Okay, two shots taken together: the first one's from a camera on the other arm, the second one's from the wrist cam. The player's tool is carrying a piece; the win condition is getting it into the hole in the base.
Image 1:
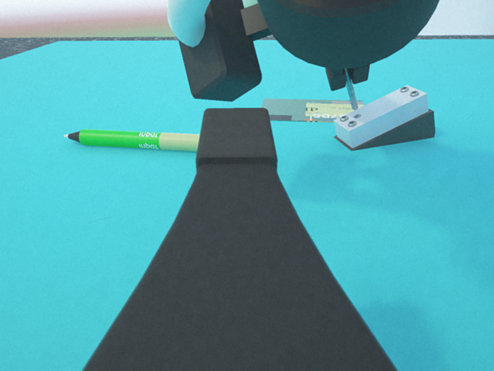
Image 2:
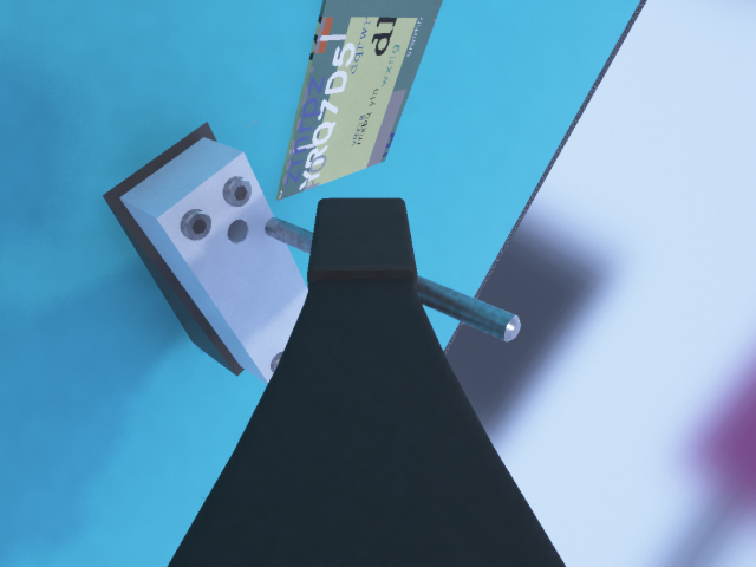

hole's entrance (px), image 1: (357, 116)
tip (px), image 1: (355, 108)
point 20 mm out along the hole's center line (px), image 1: (351, 88)
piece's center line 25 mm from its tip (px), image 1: (346, 74)
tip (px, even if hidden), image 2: (270, 225)
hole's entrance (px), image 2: (238, 231)
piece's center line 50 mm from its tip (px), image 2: (478, 314)
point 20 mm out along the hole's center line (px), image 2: (306, 265)
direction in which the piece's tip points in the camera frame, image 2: [-0.75, -0.33, 0.57]
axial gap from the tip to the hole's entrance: 2.2 mm
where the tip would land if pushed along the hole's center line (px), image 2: (263, 222)
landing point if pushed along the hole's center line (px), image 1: (356, 111)
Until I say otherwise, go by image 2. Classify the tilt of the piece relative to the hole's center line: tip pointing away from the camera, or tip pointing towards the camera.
away
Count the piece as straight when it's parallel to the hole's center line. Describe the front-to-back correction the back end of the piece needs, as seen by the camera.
Leaning away from the camera
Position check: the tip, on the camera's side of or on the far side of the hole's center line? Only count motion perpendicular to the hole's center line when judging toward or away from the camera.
far side
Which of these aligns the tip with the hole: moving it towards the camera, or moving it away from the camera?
towards
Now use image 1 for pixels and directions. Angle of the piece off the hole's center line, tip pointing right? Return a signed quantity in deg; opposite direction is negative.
2.2
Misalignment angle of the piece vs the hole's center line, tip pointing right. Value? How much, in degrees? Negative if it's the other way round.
2.2
